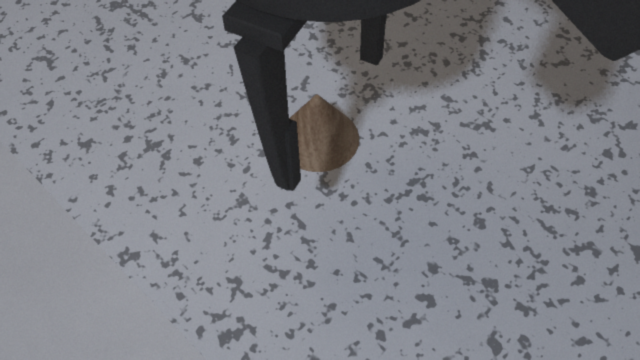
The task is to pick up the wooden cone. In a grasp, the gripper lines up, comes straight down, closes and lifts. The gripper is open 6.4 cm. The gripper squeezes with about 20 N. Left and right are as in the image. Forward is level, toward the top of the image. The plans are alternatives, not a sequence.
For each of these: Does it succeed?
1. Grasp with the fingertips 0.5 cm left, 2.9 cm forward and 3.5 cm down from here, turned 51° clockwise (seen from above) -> No
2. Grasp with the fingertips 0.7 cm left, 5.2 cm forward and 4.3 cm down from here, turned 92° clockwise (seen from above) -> No
